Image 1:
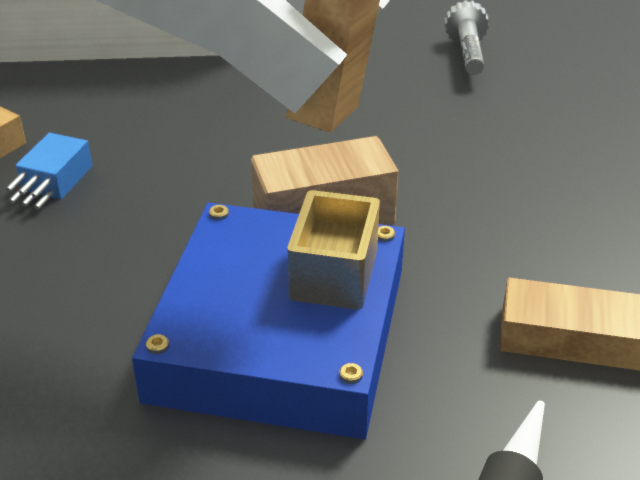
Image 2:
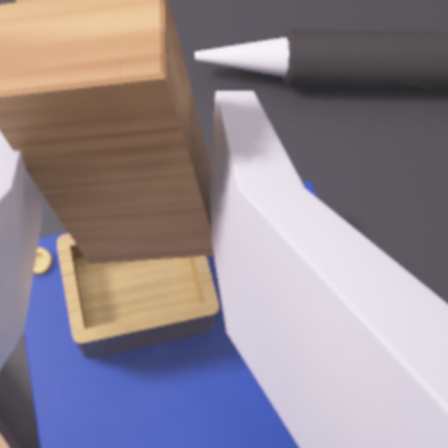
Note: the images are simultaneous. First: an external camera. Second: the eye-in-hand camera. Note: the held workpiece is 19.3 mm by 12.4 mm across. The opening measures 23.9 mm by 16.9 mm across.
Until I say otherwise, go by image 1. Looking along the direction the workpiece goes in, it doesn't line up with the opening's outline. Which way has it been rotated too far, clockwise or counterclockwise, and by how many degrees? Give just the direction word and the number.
clockwise 12

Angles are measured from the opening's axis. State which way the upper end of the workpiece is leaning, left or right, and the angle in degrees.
Right, 9 degrees

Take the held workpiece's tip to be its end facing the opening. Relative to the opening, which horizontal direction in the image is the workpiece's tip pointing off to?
Left

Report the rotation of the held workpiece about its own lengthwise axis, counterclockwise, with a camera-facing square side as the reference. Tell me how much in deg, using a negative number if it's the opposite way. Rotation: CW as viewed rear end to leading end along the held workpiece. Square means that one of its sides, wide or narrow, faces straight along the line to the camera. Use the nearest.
-18

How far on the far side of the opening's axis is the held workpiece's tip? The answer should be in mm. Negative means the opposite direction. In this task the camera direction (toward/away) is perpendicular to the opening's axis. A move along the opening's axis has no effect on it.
-2.4

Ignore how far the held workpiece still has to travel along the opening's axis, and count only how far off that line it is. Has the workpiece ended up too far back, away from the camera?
No

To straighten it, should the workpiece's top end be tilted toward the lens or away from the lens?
Toward the lens, 7 degrees.

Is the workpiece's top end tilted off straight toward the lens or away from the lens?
Away from the lens, 7 degrees.

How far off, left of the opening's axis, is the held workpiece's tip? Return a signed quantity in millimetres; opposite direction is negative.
+3.6

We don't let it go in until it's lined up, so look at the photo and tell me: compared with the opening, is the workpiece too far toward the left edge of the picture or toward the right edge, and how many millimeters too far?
Toward the left edge, 3.6 mm

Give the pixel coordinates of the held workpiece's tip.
(322, 113)

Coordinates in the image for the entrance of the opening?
(334, 223)

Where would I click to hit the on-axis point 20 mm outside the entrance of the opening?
(335, 165)

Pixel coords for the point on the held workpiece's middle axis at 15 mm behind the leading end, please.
(332, 59)

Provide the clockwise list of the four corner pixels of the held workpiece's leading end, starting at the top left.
(287, 118), (315, 95), (355, 108), (329, 132)

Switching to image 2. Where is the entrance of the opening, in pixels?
(135, 273)

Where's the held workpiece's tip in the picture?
(153, 222)

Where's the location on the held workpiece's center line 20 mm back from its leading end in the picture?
(125, 158)

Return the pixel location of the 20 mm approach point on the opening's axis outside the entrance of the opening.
(132, 242)

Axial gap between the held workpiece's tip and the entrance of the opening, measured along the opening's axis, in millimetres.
38.0 mm

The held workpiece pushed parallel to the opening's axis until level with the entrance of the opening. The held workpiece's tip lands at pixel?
(154, 285)

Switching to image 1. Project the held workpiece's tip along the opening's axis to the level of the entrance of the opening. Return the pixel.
(322, 228)
